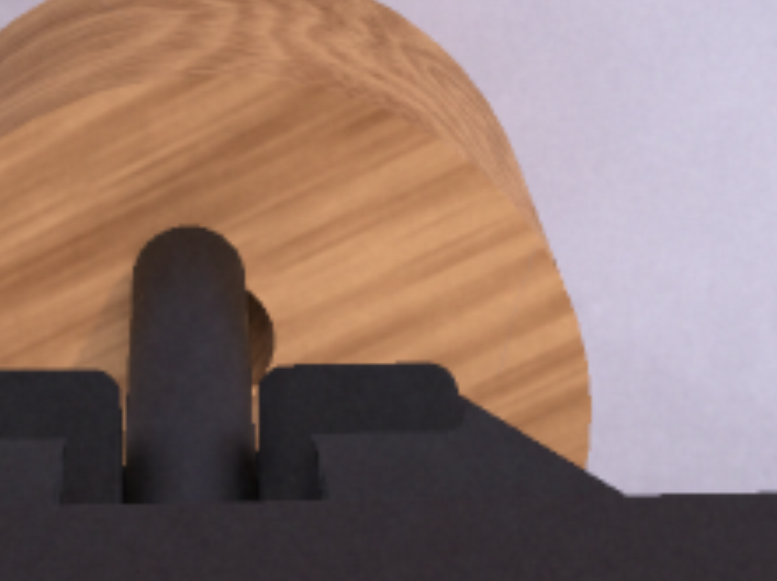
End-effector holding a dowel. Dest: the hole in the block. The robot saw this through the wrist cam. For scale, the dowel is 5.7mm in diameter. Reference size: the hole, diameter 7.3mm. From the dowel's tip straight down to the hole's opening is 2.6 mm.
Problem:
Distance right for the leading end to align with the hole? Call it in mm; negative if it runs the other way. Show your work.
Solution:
Leading end at (188, 278), hole at (204, 341)
Gap along the axis ≈ 2.6 mm
Pushed straight in, it lands at (188, 258)
Its miss has a component of 14.0 px left
Scale that way ≈ 19.36 px/mm
Offset = 14.0 / 19.36 = 0.7 mm
So: 0.7
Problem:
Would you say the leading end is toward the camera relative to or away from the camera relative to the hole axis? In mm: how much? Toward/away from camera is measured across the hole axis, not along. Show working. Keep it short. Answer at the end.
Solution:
Leading end at (188, 278), hole at (204, 341)
Gap along the axis ≈ 2.6 mm
Pushed straight in, it lands at (188, 258)
Its miss has a component of 83.4 px toward the camera
Scale that way ≈ 17.87 px/mm
Offset = 83.4 / 17.87 = 4.7 mm
So: 4.7 mm toward
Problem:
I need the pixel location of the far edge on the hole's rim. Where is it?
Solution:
(206, 405)
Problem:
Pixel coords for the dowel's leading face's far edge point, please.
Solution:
(190, 330)
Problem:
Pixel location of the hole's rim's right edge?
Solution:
(274, 340)
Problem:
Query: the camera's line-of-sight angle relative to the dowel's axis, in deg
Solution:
22
